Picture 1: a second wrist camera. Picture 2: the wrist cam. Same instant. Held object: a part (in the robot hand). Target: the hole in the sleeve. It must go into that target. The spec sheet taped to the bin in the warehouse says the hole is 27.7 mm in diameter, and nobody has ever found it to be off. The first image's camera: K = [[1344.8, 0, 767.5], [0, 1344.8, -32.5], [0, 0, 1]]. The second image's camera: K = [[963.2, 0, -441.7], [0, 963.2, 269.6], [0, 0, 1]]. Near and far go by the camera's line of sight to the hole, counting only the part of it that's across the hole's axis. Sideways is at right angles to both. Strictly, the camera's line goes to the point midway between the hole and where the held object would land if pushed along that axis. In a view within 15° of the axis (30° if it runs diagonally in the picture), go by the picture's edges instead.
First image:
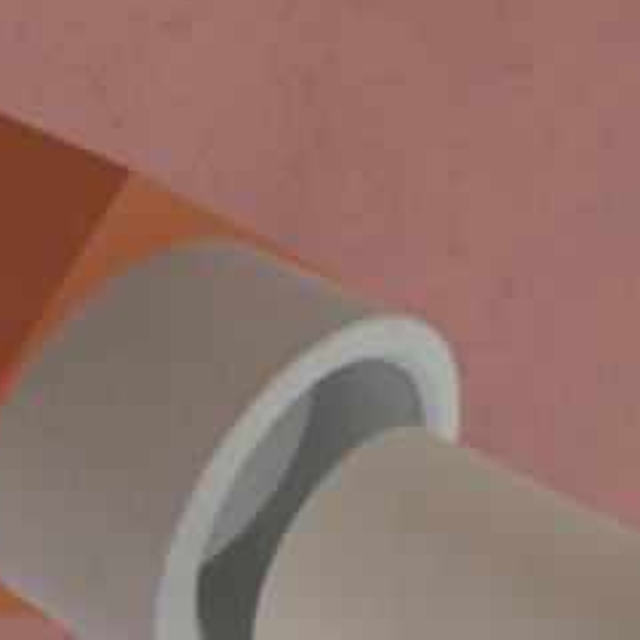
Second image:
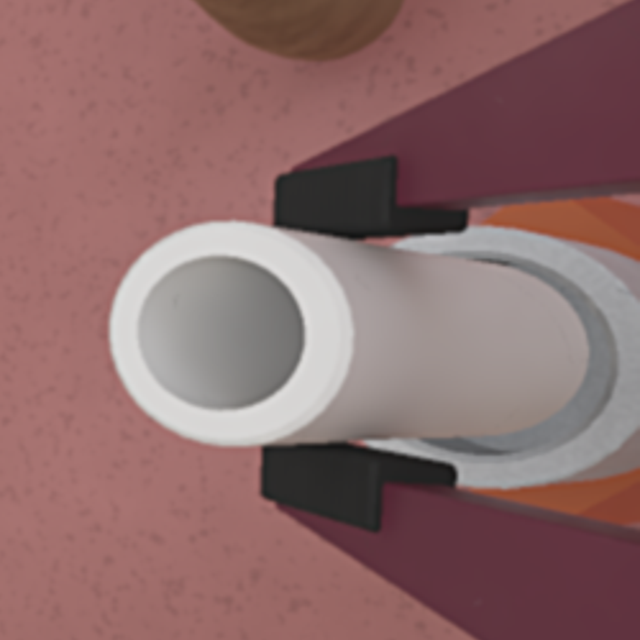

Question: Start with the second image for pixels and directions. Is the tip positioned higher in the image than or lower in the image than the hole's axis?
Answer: Higher

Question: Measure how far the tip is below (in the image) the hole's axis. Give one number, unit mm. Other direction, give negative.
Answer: -1

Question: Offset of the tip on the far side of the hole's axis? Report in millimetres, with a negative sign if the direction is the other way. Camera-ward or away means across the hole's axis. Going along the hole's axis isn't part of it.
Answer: -2

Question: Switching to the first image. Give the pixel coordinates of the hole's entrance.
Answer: (329, 510)

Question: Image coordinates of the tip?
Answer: (359, 555)

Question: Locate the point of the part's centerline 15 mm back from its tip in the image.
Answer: (491, 629)

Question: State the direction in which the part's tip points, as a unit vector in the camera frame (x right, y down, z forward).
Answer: [-0.87, -0.23, 0.43]

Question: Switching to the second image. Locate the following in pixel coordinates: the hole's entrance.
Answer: (466, 355)

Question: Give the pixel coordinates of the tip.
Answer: (466, 348)

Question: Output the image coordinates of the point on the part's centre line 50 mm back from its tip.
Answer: (275, 336)

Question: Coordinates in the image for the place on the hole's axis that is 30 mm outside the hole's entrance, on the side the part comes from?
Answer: (362, 350)

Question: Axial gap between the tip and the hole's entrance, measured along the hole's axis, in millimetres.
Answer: 5 mm

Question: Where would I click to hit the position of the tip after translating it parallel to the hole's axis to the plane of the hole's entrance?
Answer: (482, 349)

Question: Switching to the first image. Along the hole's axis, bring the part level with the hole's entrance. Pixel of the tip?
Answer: (315, 531)

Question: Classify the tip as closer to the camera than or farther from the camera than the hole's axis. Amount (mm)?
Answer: 0 mm
